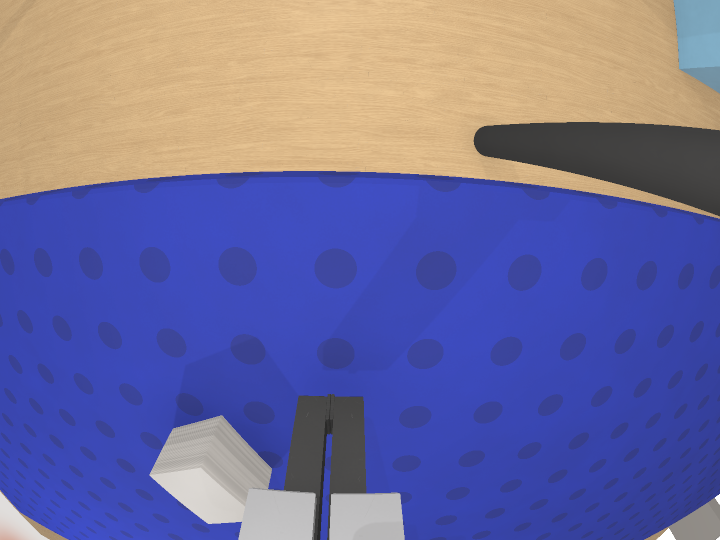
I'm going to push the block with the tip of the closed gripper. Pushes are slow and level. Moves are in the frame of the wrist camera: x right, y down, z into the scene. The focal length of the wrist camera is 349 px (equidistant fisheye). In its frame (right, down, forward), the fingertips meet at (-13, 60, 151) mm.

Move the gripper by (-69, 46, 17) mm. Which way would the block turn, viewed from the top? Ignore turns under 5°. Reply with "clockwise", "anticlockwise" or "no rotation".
anticlockwise
